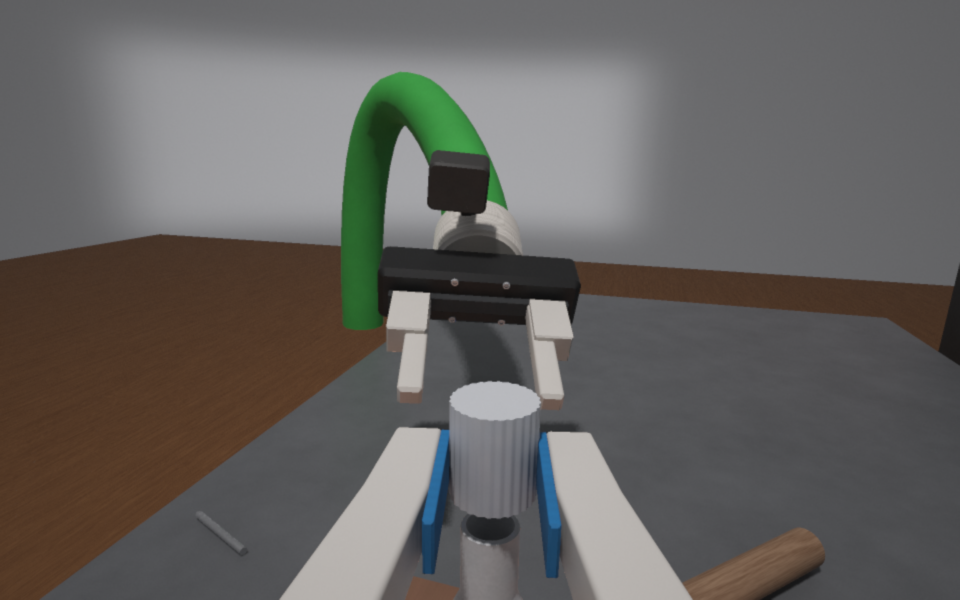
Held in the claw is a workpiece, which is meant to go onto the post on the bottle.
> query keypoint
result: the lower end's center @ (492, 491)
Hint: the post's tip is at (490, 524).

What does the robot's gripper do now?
It's lined up and straight, so slide it straight on.
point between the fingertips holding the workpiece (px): (493, 451)
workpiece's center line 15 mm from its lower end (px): (494, 421)
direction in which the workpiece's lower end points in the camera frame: [-0.02, 0.96, 0.26]
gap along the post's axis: 7.5 mm
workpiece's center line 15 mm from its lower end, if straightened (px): (494, 421)
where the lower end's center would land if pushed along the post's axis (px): (492, 524)
